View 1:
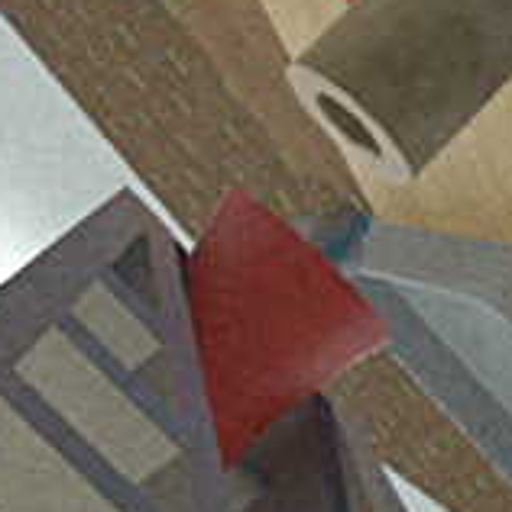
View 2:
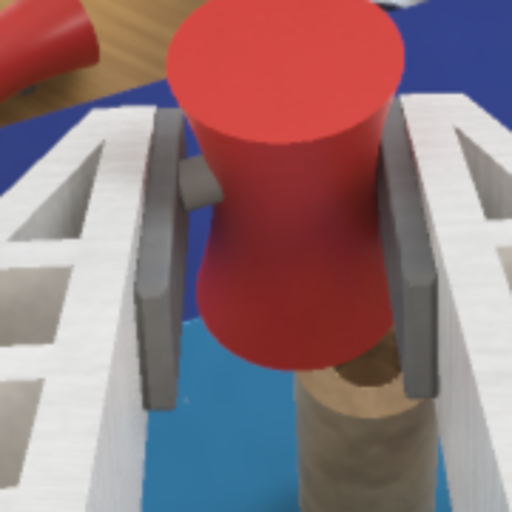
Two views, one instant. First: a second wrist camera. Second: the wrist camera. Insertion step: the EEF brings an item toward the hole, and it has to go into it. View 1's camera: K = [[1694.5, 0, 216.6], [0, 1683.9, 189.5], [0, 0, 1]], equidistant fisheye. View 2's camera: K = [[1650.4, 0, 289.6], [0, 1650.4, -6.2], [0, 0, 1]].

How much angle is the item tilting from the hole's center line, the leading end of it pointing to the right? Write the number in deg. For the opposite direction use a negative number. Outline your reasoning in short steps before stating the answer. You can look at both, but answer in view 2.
Leading end at [303, 327]
20 mm back along its center line: [290, 139]
If it were straight, that would be at [297, 145]
The difference has a component of 6.7 px to the left
At about 15.15 px/mm, that's 6.7 / 15.15 = 0.4 mm
Its rear end leans asin(0.4 / 20) = 1° that way, so its leading end points to the right
Final answer: 1

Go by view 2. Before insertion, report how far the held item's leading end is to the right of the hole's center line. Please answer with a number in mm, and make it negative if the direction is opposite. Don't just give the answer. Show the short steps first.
Leading end at [303, 327], hole at [368, 352]
Gap along the axis ≈ 3.4 mm
Pushed straight in, it lands at [304, 354]
Its miss has a component of 64.6 px to the left
Scale that way ≈ 13.26 px/mm
Offset = 64.6 / 13.26 = 4.9 mm
Final answer: -4.9

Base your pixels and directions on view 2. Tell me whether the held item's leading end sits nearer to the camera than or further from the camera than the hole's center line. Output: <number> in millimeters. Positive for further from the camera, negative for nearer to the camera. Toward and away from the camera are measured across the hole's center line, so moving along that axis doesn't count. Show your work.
View 2: leading end at [303, 327], hole at [368, 352]
View 1: leading end at [358, 212], hole at [348, 125]
Let g be the gap along the axis, d the offset away from view 2's camera, and s the offset to the right in view 2
s ≈ -4.9 mm
In view 2 it looks 1.7 mm out along the axis: 0.57 g + 0.82 d + 0.03 s = 1.7
In view 1 it looks 3.7 mm out along the axis: 0.97 g + 0.23 d - 0.09 s = 3.7
Solving: g = 3.4 mm, d = -0.1 mm
Final answer: -0.1

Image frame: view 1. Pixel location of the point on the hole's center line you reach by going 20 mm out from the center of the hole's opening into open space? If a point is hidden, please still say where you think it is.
[138, 338]

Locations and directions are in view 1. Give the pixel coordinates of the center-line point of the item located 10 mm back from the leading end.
[256, 319]

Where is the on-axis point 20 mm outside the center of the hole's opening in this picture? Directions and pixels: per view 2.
[370, 177]

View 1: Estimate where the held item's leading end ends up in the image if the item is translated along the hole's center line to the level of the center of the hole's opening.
[392, 177]

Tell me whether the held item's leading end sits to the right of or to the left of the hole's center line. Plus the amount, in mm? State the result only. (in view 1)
Right, 4.6 mm

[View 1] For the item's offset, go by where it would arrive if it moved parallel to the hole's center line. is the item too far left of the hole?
no

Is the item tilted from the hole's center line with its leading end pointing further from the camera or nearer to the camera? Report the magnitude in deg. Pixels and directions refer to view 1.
Nearer, 2 deg

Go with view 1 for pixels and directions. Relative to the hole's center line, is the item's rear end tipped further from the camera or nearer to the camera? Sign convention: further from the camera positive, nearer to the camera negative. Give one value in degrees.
2
